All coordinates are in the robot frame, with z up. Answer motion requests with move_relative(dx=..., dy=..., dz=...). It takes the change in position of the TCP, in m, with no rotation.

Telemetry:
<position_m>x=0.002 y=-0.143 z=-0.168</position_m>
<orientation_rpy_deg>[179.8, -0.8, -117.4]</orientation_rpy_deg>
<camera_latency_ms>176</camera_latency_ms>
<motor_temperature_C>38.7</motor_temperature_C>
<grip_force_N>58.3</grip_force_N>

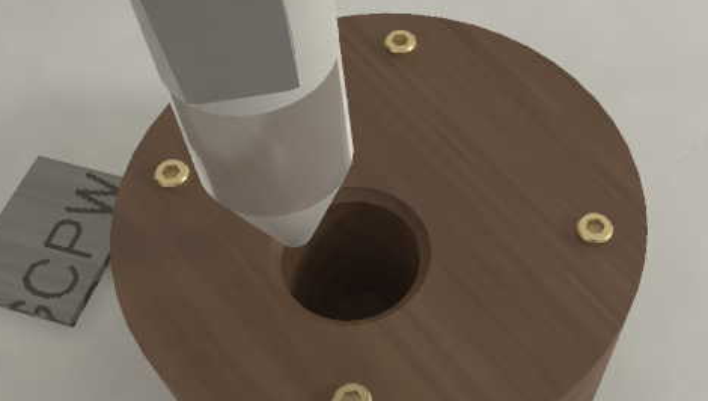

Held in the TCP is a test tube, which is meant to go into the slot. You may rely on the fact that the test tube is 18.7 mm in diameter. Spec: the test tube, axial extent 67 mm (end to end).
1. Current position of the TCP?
x=0.002 y=-0.143 z=-0.168
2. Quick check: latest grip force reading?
58.3 N
